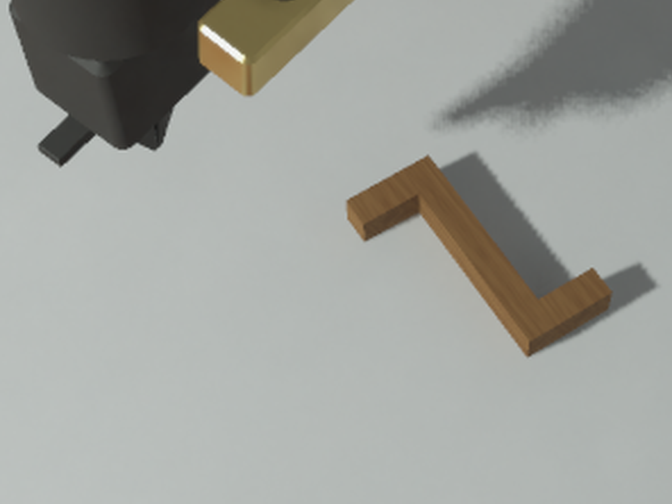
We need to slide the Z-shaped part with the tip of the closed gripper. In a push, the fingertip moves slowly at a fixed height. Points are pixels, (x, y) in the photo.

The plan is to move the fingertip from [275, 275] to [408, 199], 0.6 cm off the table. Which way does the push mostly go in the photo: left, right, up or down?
right

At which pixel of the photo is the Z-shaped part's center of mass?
[477, 254]

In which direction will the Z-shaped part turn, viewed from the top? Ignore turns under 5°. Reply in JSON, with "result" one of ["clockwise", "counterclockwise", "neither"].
{"result": "clockwise"}
